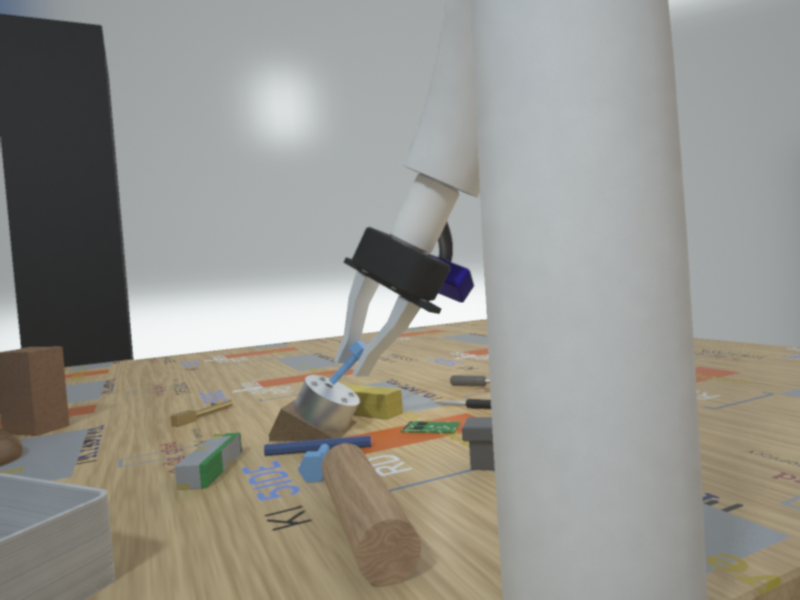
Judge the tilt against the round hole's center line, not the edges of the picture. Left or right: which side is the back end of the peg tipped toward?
Right
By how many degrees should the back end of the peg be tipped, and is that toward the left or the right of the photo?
19°, toward the left.
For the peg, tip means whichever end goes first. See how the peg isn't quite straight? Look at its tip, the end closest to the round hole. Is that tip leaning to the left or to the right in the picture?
Left
